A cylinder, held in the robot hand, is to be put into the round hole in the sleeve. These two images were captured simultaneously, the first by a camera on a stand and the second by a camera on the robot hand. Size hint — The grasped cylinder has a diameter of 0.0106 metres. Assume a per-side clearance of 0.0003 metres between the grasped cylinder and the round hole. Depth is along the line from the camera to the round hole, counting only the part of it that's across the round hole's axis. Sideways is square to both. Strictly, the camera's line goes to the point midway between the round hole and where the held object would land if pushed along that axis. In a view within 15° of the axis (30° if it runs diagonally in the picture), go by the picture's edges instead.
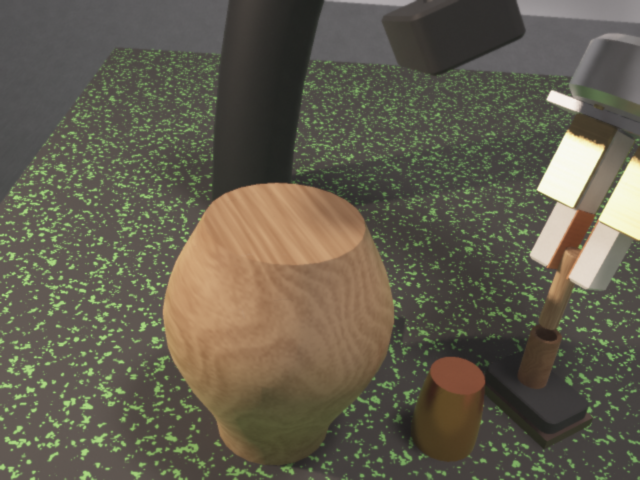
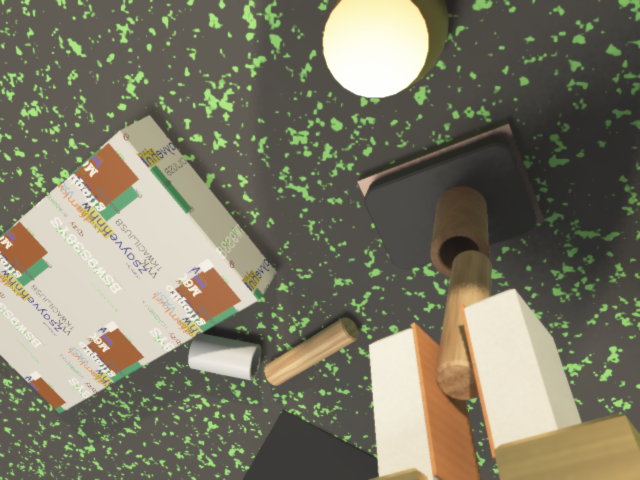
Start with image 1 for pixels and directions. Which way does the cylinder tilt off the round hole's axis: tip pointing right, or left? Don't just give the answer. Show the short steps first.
Tip at x=547, y=324
30 mm back along its center line: x=564, y=280
If it were straight, that would be at x=562, y=278
The difference has a component of 2.8 px right
At about 2.05 px/mm, that's 2.8 / 2.05 = 1.4 mm
Its rear end leans asin(1.4 / 30) = 3° that way, so its tip points left
Answer: left
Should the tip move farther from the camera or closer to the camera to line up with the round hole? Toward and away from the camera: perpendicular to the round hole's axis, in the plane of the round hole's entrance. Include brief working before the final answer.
Image 1: tip at x=547, y=324, round hole at x=546, y=333
Image 2: tip at x=472, y=266, round hole at x=459, y=254
Let g be the gap along the axis, d the offset away from image 1's camera, and s the offset to the right in image 1
s ≈ -0.9 mm
In image 1 it looks 5.3 mm out along the axis: 0.82 g + 0.58 d = 5.3
In image 2 it looks 3.5 mm across the axis (right is positive): 0.82 d - 0.57 s = 3.5
Solving: g = 3.9 mm, d = 3.6 mm
Answer: closer
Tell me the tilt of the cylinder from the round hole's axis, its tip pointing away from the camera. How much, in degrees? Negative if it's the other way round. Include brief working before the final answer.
Tip at x=547, y=324
30 mm back along its center line: x=564, y=280
If it were straight, that would be at x=562, y=278
The difference has a component of 0.7 px closer to the camera
At about 0.99 px/mm, that's 0.7 / 0.99 = 0.7 mm
Its rear end leans asin(0.7 / 30) = 1° that way, so its tip points farther from the camera
Answer: +1
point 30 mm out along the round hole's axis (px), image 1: x=561, y=288
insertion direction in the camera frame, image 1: [-0.08, 0.85, 0.52]
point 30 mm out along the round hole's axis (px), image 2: x=456, y=313
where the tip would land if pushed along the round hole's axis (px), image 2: x=472, y=259
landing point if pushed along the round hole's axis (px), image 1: x=546, y=329
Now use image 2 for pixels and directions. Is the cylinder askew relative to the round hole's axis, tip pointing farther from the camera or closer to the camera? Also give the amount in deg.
closer, 1°
